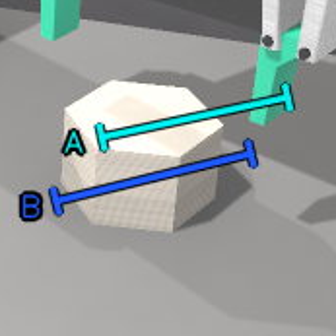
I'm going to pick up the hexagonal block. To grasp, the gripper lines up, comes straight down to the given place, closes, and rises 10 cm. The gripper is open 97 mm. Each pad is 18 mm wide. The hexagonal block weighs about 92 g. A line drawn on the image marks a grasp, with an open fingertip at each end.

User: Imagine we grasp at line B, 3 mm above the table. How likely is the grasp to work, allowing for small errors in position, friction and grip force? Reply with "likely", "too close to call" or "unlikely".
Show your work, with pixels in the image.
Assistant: Open fingertips: (56, 201) and (250, 153)
Way in: clear.
The fingers overlap it by 33 mm from their tips.
Width at the pads: 57 mm
Once gripped, the pads press on it head-on.
Weight: about 92 g
Center of mass: (140, 154), 2 mm horizontally from the middle of where it's gripped
The pads can hold that.
Answer: likely
